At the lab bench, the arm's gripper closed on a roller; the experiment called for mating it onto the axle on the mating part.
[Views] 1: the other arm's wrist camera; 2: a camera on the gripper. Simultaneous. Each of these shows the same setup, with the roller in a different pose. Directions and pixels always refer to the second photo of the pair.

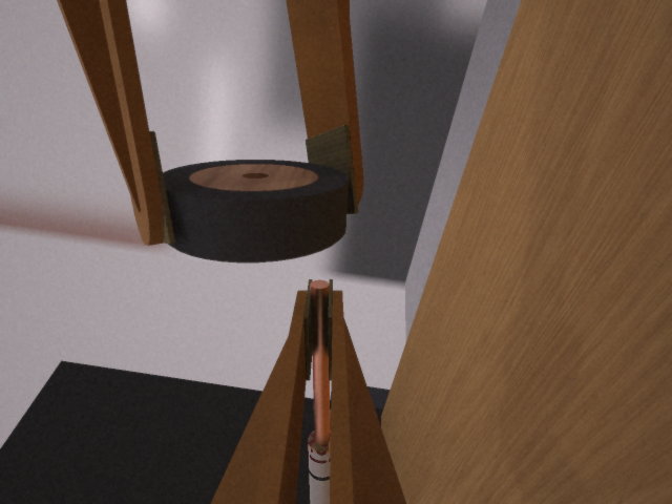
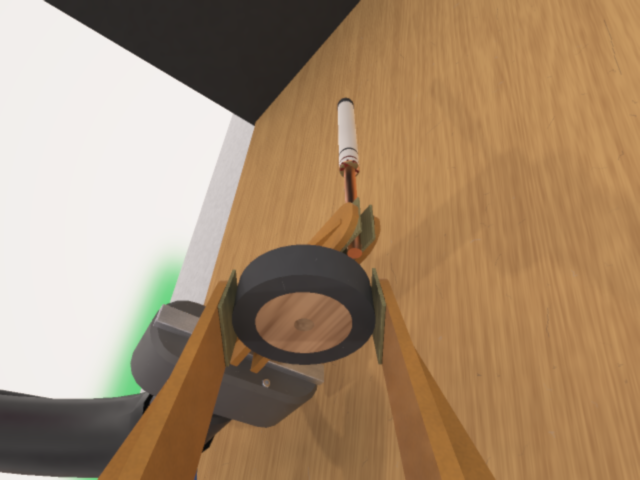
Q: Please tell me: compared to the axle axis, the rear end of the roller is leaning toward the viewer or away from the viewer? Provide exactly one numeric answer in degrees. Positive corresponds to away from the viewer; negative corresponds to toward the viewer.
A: 0
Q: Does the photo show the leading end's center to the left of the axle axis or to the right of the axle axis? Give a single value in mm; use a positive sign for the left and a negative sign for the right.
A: 19.4
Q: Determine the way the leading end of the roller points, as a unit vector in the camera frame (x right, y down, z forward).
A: [-0.01, -0.65, 0.76]

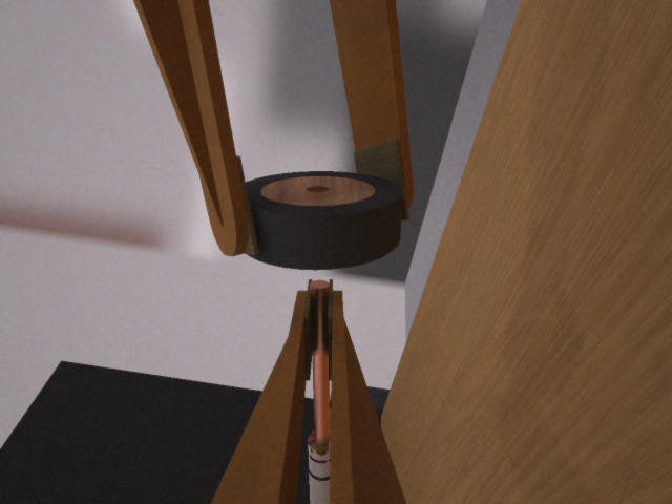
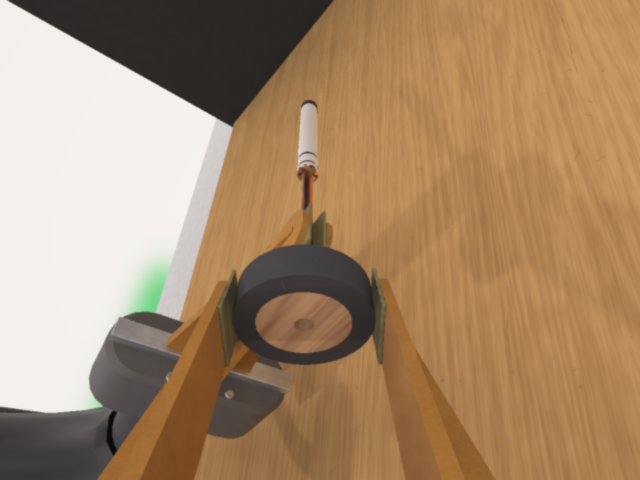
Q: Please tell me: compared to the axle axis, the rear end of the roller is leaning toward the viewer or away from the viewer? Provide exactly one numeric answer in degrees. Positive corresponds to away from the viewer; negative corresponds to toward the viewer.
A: 0
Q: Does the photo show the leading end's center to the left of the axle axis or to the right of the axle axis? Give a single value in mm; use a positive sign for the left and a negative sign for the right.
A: 0.0
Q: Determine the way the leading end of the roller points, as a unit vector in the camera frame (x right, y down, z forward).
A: [-0.01, -0.65, 0.76]

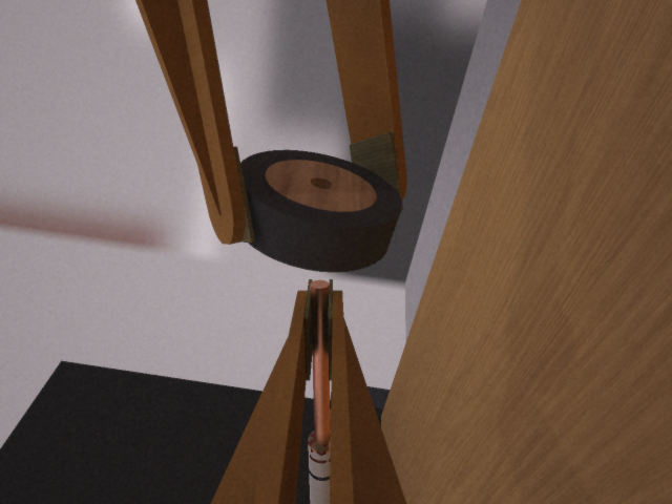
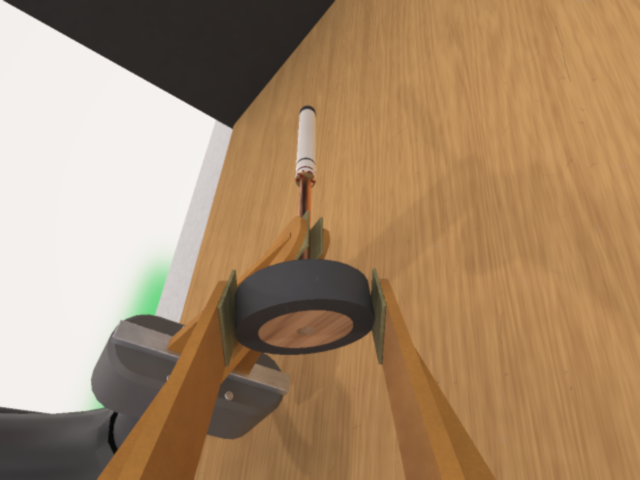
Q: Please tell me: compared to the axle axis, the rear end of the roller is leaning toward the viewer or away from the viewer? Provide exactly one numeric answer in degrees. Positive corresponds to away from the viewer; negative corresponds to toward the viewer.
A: 15
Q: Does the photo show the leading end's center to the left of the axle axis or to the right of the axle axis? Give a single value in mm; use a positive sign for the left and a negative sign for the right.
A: -0.2
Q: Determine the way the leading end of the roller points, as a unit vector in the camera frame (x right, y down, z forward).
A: [-0.11, -0.82, 0.56]

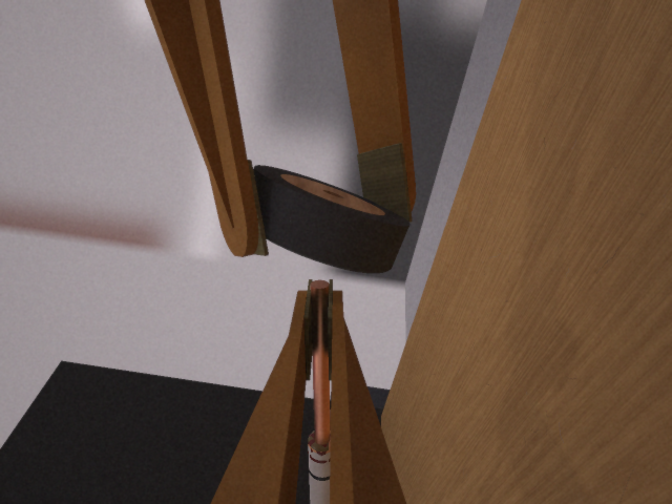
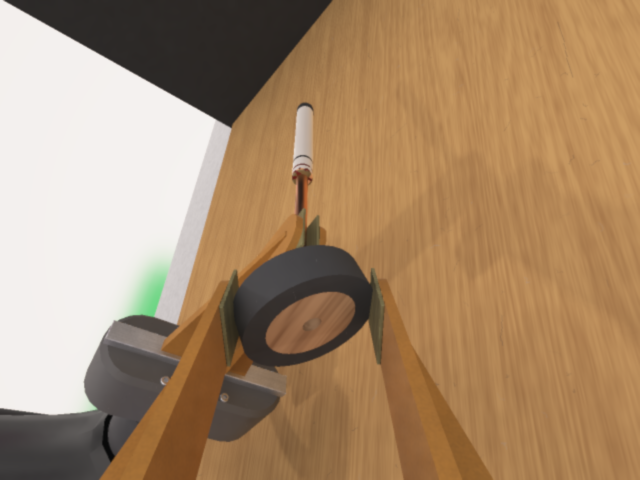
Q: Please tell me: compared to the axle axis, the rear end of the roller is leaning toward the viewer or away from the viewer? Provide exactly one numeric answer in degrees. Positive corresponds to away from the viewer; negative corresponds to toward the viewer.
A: 3
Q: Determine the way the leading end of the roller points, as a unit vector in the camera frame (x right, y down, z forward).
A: [-0.37, -0.66, 0.66]
